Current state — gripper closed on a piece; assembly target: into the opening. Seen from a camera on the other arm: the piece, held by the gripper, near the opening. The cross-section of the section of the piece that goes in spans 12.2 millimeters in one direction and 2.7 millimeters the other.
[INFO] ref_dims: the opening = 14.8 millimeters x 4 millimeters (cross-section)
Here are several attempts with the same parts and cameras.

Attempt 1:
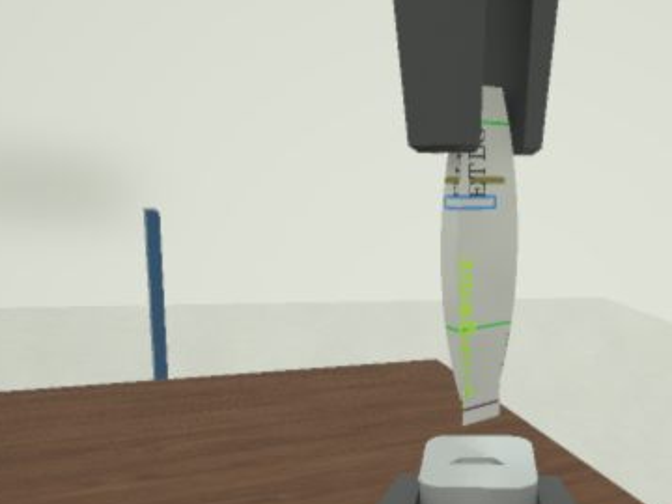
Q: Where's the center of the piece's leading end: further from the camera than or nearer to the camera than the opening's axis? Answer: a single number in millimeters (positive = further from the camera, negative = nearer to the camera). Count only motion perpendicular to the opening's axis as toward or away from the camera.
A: 1.8

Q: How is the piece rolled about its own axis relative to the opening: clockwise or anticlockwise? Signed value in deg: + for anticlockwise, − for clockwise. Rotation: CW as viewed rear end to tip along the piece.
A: 39

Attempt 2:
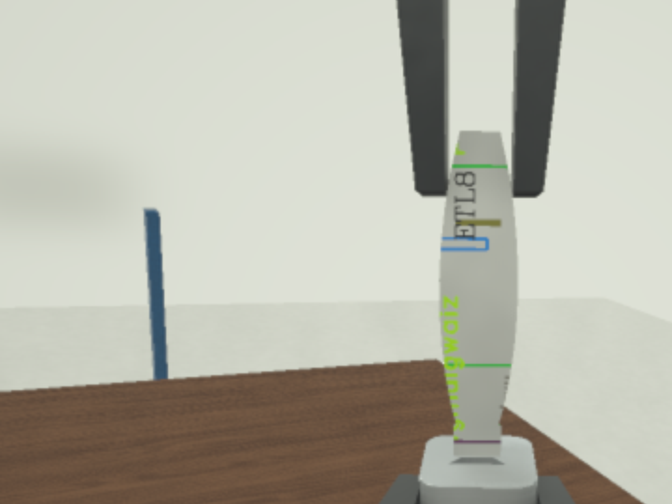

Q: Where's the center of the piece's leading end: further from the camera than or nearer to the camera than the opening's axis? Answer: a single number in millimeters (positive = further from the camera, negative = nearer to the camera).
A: 0.0

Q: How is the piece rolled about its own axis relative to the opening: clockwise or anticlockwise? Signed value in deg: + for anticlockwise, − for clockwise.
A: 0

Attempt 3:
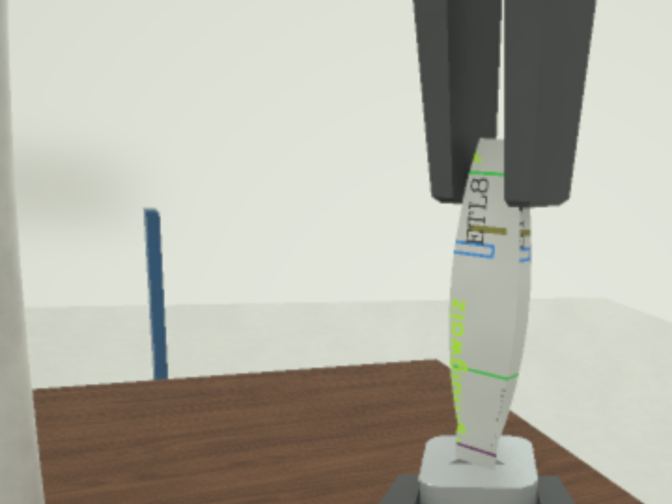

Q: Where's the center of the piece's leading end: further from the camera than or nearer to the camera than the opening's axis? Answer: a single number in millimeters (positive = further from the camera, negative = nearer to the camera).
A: -1.8

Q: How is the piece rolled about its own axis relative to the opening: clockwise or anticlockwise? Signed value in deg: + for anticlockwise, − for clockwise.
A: -31

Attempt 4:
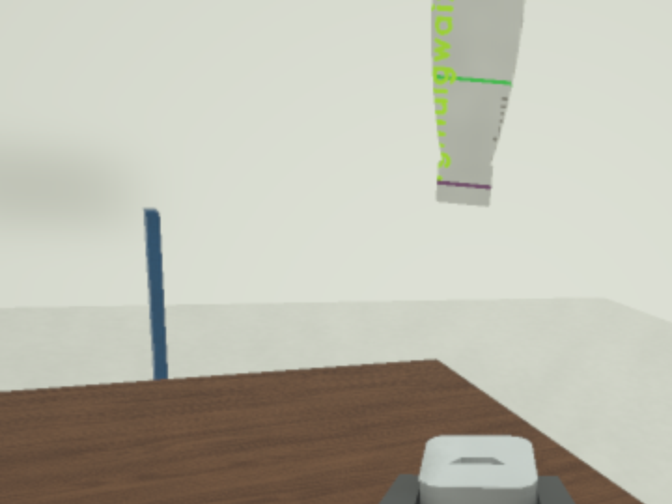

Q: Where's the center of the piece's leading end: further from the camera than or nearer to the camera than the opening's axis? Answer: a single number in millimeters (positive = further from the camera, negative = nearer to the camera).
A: -2.4

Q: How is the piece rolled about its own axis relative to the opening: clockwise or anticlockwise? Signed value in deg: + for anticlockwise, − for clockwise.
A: -5

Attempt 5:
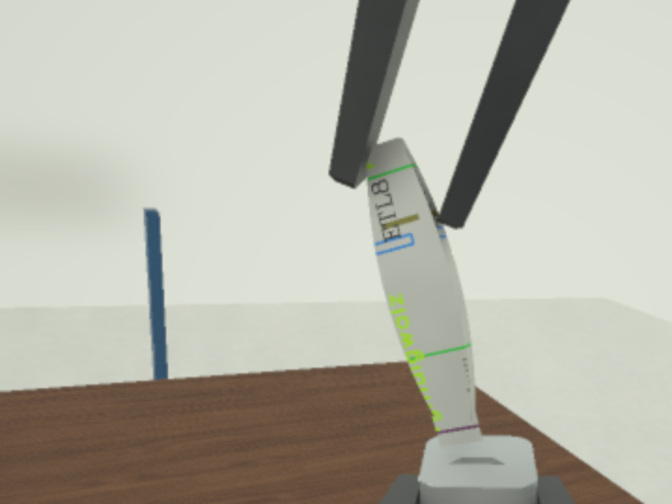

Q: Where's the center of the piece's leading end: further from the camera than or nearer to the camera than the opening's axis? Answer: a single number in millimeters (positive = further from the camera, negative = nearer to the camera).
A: 4.1

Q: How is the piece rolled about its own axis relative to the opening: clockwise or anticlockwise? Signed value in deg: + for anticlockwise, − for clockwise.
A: -15

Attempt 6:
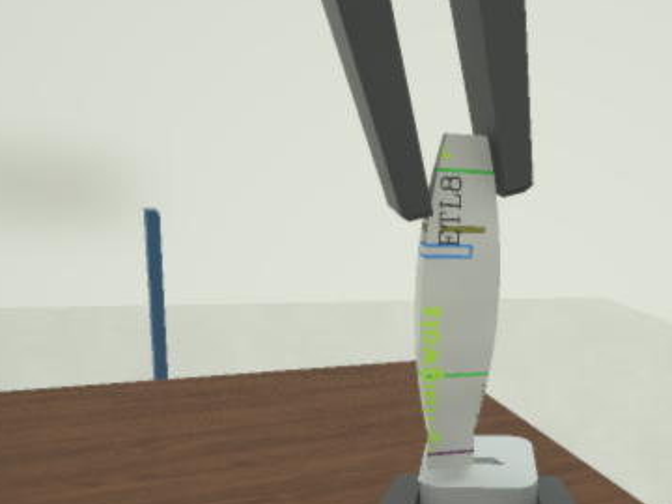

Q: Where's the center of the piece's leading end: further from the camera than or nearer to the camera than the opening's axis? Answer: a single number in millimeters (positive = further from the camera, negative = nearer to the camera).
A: -4.5

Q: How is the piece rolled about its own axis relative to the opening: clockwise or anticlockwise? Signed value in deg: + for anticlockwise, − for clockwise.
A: 18

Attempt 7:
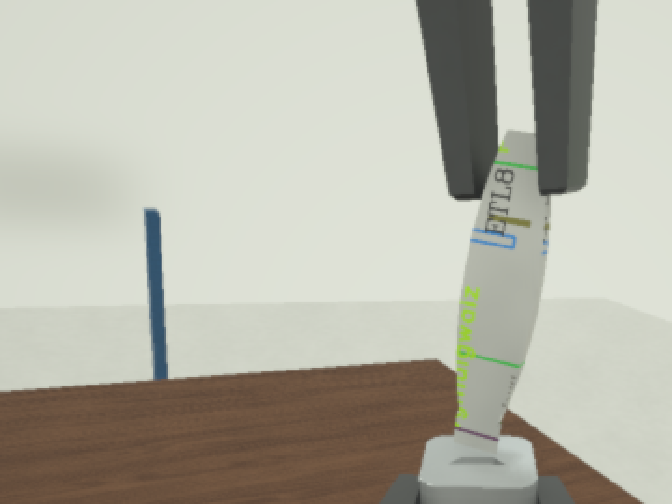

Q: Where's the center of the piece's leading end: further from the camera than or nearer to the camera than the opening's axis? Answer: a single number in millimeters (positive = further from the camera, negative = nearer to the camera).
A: 3.1

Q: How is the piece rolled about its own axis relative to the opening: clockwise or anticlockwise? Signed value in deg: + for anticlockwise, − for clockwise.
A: -18
